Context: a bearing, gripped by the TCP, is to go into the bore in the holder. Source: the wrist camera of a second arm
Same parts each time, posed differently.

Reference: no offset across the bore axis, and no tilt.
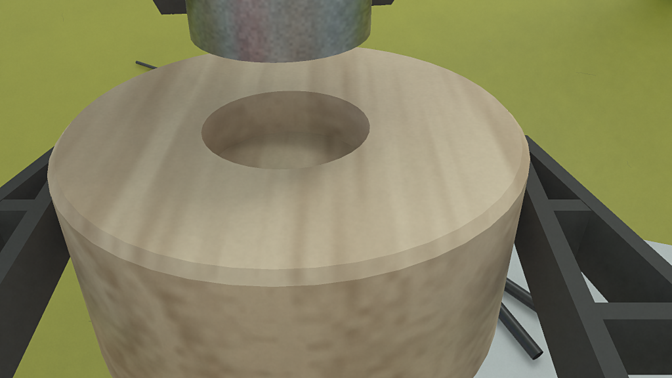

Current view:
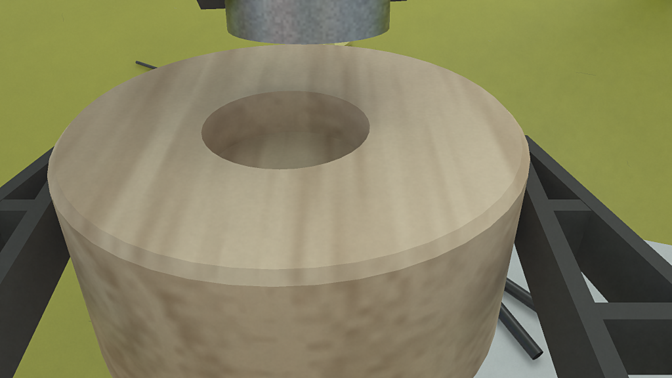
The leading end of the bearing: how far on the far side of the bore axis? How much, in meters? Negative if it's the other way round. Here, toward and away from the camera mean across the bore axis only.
0.0093
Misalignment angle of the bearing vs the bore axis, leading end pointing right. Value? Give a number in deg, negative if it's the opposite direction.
0
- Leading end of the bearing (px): (308, 26)
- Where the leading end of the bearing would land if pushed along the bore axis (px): (310, 99)
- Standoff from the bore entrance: 0.0129 m

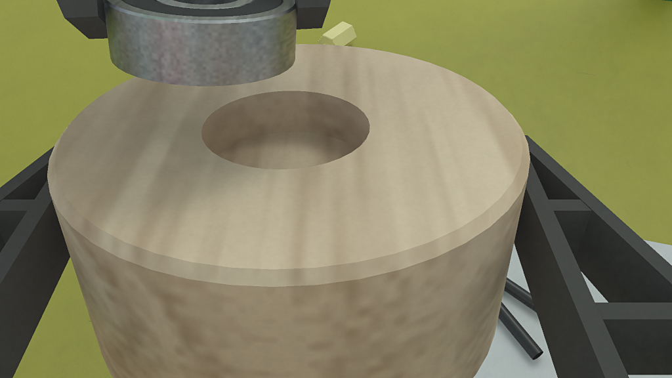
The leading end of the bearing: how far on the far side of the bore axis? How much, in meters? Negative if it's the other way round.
-0.0003
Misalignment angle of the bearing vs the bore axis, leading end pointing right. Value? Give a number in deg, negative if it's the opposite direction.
-5
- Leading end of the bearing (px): (205, 54)
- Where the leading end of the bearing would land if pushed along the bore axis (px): (215, 131)
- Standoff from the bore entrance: 0.0127 m

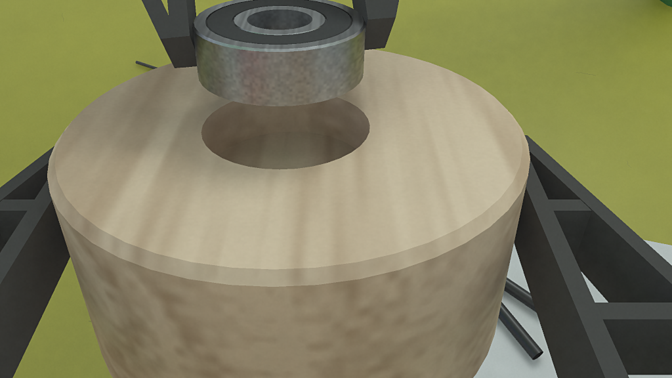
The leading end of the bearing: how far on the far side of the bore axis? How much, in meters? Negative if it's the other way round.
0.0042
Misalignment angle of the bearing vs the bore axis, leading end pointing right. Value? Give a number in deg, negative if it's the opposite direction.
-1
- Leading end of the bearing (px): (281, 70)
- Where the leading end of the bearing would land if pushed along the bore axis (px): (283, 113)
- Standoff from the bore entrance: 0.0076 m

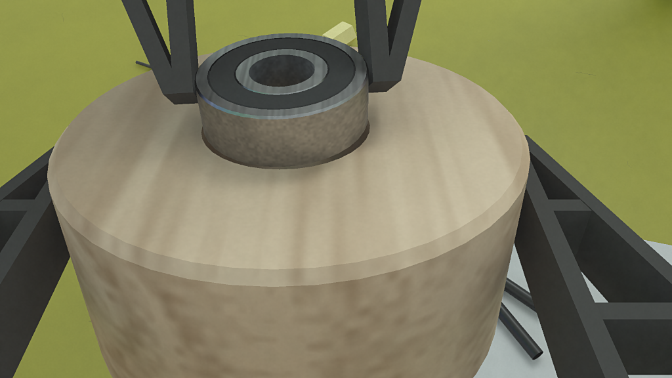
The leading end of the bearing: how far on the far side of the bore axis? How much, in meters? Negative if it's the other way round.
0.0000
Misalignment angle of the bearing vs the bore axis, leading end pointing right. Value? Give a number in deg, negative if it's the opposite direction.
2
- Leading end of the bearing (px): (285, 116)
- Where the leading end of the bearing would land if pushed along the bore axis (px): (286, 125)
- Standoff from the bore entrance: 0.0016 m

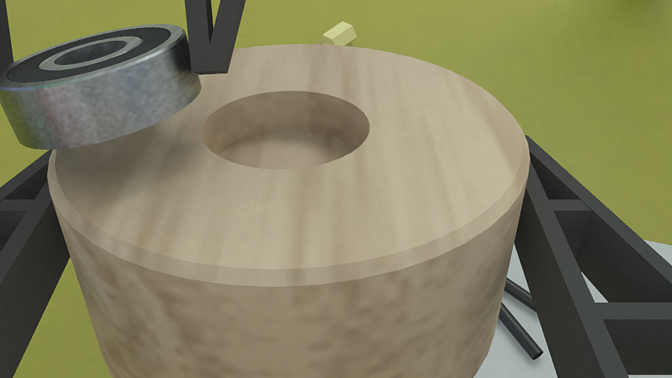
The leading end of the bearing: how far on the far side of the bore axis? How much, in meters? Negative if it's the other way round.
-0.0011
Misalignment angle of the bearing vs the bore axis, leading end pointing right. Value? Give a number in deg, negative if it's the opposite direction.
9
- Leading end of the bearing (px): (112, 107)
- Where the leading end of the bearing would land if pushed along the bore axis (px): (121, 147)
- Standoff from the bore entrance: 0.0066 m

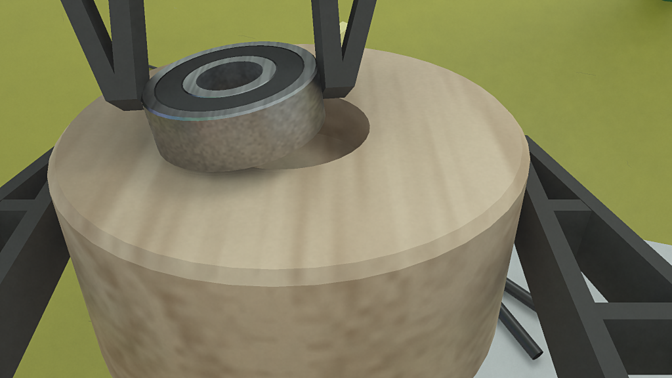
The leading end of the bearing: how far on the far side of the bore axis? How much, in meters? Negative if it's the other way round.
-0.0022
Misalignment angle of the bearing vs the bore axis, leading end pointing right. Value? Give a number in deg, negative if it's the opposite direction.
7
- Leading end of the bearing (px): (241, 124)
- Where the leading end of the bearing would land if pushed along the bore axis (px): (242, 134)
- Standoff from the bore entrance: 0.0018 m
